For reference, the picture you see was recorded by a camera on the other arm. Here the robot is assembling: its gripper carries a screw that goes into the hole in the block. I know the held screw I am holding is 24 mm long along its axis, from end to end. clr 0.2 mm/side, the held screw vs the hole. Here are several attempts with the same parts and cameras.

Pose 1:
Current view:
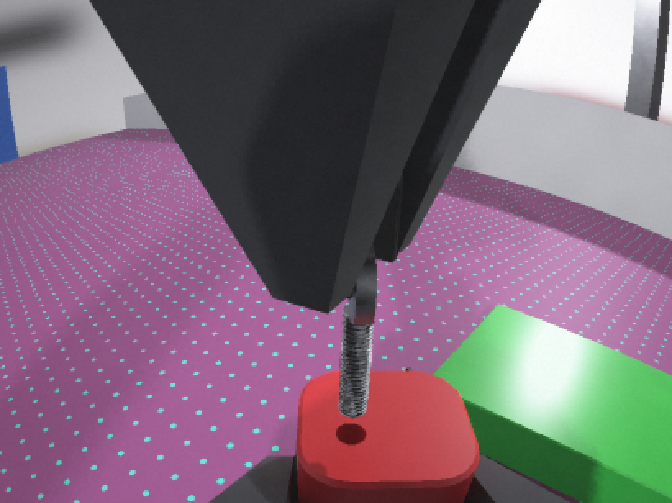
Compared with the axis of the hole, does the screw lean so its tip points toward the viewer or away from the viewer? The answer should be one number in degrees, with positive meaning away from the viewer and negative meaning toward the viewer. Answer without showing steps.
0.0
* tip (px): (352,409)
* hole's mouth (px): (350,433)
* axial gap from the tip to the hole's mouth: 4.8 mm

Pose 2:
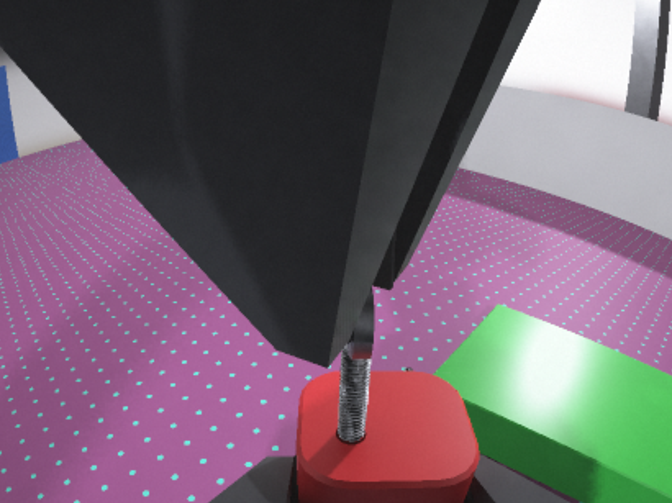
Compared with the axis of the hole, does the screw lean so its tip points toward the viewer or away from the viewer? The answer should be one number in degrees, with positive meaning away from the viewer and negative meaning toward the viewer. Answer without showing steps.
-0.1
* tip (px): (351,432)
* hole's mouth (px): (350,433)
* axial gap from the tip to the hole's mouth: 0.2 mm

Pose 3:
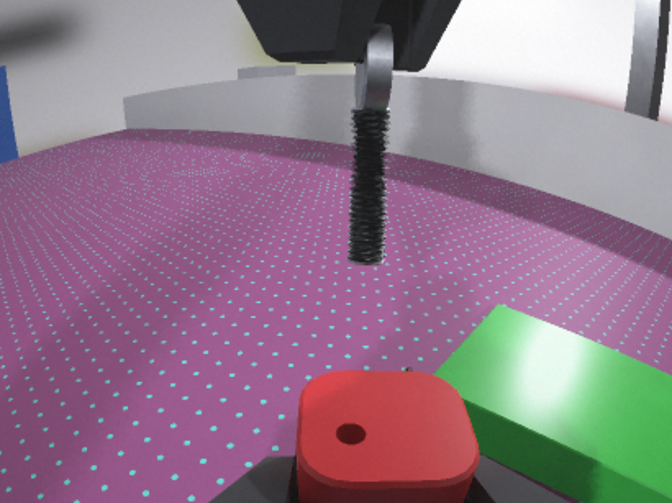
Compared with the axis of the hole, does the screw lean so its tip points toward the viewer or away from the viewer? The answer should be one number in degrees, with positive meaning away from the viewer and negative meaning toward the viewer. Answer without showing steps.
-8.6
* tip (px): (366,261)
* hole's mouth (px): (350,433)
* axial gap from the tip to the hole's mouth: 28.1 mm

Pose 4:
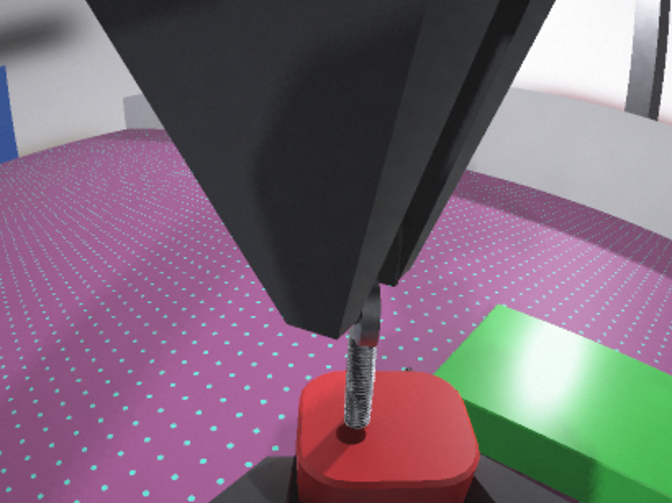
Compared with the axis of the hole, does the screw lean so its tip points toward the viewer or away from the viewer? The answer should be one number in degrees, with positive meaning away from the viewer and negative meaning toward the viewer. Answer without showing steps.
0.0
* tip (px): (356,420)
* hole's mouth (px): (350,433)
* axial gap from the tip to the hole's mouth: 0.2 mm

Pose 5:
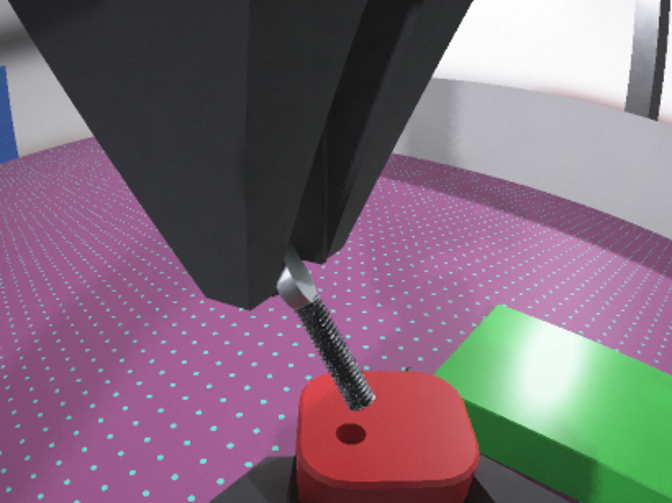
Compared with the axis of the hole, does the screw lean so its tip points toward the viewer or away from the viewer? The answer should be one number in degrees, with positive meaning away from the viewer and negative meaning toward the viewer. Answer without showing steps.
-16.2
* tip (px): (362,403)
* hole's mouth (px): (350,433)
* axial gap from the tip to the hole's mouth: 6.6 mm

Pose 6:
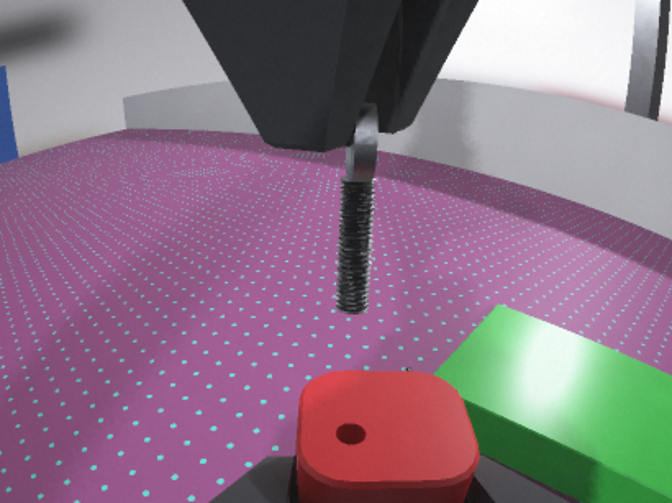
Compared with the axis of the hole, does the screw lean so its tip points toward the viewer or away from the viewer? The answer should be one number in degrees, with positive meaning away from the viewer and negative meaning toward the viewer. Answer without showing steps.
-5.0
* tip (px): (351,308)
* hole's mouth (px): (350,433)
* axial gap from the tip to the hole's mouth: 20.1 mm

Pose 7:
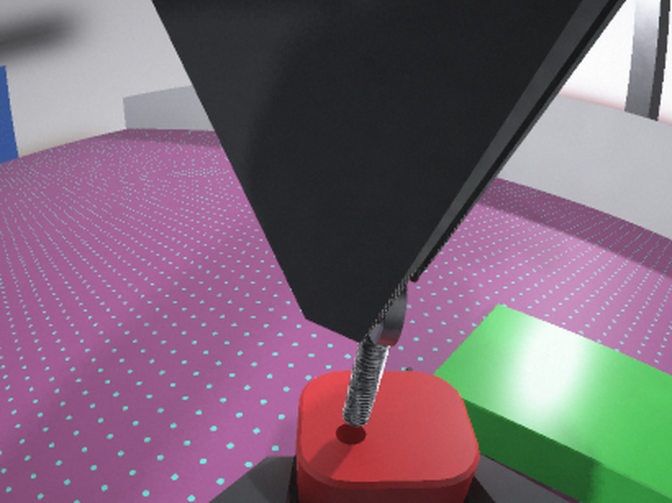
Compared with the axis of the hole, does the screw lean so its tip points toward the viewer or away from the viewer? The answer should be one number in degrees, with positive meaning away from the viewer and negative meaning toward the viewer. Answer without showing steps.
+1.8
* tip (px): (355,417)
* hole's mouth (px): (350,433)
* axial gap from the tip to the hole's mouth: 2.4 mm

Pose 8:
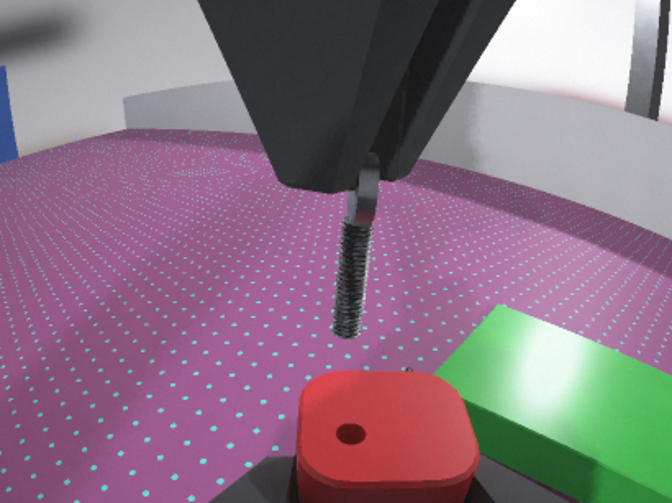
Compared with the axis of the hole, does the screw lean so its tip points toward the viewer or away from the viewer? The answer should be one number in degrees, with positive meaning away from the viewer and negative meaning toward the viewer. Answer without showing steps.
-3.8
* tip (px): (345,332)
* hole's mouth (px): (350,433)
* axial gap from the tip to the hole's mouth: 14.1 mm
